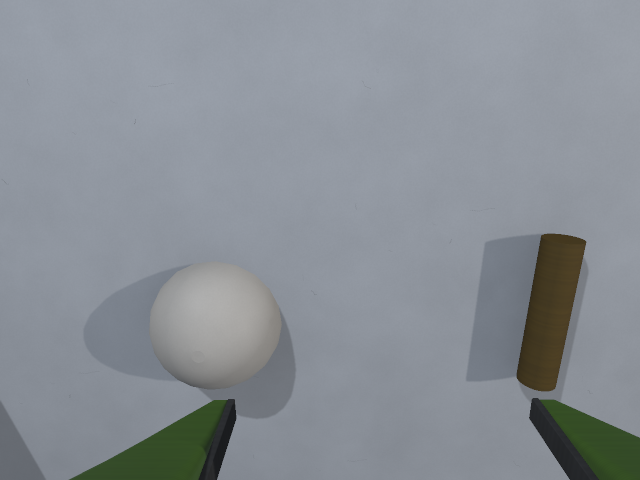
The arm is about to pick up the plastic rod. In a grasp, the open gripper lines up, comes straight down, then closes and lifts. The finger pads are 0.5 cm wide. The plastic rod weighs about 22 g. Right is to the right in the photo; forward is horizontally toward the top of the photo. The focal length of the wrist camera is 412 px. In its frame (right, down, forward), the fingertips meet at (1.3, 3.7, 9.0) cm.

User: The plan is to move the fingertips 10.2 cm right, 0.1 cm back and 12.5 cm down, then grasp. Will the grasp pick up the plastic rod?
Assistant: Yes

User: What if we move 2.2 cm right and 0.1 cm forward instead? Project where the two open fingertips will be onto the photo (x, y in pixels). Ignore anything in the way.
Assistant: (335, 407) and (633, 407)

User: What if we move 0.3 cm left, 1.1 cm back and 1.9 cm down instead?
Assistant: (241, 395) and (478, 395)

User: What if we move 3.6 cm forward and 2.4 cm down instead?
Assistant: (248, 224) and (505, 220)

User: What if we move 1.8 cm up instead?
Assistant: (214, 473) and (576, 474)
